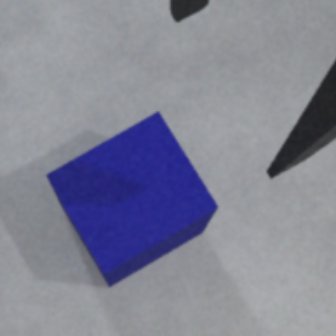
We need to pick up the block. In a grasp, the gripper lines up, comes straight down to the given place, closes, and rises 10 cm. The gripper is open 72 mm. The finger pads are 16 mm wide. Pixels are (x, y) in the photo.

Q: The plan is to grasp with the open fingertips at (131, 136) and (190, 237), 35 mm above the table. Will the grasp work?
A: Yes.
